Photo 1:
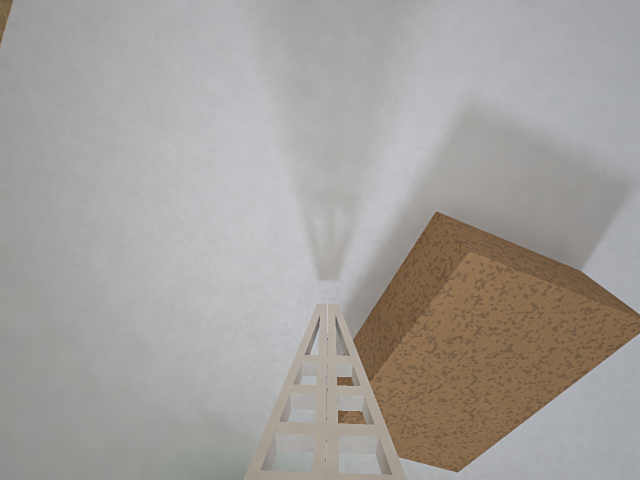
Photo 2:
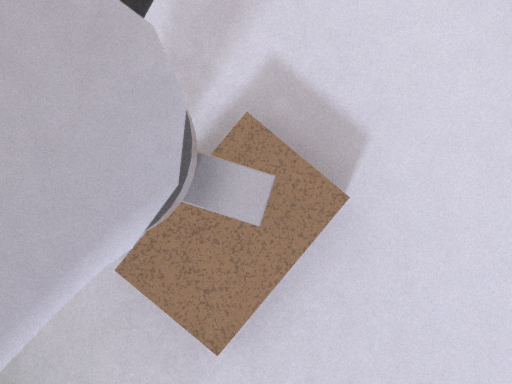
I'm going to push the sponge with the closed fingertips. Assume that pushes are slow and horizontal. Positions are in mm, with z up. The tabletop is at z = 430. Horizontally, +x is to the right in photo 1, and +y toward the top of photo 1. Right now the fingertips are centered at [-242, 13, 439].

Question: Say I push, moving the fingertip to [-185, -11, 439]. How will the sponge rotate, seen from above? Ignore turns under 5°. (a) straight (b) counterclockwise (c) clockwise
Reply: a

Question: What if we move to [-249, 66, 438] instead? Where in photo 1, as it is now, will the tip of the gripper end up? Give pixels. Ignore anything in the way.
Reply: [306, 183]

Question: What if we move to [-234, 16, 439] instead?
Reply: [346, 301]

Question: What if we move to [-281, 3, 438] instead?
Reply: [238, 322]
